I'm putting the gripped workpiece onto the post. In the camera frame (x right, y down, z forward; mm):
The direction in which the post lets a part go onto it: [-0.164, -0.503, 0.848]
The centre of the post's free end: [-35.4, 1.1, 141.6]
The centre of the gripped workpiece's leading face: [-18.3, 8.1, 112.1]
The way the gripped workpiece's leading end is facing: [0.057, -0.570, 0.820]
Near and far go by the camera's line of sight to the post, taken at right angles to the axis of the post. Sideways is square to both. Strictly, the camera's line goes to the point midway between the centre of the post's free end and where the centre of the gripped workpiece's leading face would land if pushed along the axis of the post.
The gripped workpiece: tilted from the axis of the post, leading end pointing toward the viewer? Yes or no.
Yes

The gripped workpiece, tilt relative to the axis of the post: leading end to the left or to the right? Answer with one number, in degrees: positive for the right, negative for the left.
12

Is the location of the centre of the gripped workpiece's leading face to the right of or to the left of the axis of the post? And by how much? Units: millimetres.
Right, 10.8 mm

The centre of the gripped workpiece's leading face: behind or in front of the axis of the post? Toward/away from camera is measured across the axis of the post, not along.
In front
